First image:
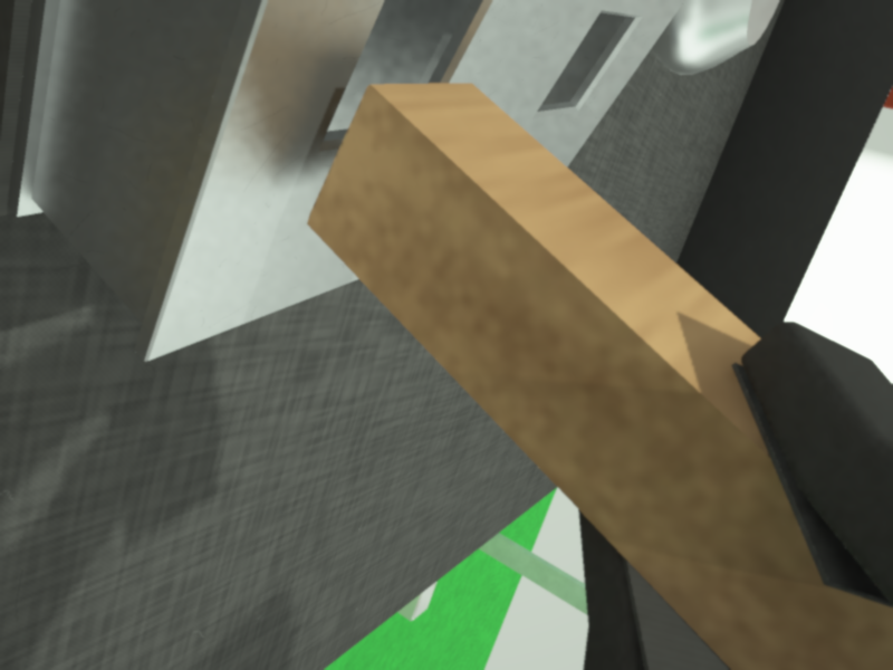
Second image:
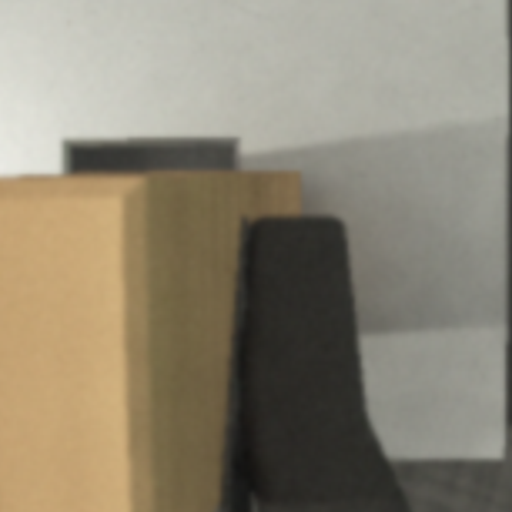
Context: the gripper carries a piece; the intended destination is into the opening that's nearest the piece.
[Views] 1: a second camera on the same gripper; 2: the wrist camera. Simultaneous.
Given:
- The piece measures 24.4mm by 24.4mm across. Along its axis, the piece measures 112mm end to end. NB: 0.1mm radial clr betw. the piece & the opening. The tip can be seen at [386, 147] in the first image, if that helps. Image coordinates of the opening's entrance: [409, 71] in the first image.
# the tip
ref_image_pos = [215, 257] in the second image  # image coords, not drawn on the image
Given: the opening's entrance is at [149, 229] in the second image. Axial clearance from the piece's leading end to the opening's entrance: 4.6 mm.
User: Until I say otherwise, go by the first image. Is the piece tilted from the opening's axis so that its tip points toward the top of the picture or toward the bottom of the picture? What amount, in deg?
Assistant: 1° up
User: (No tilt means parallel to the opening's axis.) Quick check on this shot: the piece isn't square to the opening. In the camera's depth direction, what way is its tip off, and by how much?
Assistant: Away from the camera, 2°
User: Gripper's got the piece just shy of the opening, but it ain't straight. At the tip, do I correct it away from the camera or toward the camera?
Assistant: Toward
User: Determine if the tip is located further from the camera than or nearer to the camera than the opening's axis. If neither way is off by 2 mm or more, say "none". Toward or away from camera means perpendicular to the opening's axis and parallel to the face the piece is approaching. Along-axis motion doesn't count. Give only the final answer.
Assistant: none
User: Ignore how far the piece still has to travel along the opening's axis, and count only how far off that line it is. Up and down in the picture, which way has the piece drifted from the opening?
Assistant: Down
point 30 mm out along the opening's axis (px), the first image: [552, 197]
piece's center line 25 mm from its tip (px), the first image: [497, 254]
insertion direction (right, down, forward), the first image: [-0.70, -0.68, 0.21]
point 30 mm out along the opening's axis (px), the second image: [103, 231]
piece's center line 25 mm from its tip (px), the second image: [186, 272]
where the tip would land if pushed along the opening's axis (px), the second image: [219, 256]
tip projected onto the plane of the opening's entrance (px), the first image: [366, 129]
